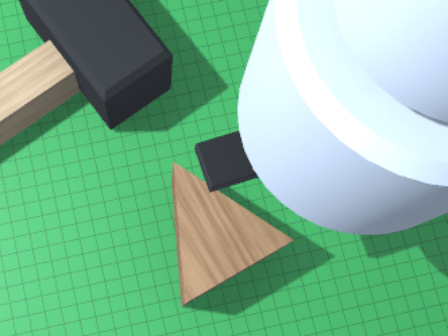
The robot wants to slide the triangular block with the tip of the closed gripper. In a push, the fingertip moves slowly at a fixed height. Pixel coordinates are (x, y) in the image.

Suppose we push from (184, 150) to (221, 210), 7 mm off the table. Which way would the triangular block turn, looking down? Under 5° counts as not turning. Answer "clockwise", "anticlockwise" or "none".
none
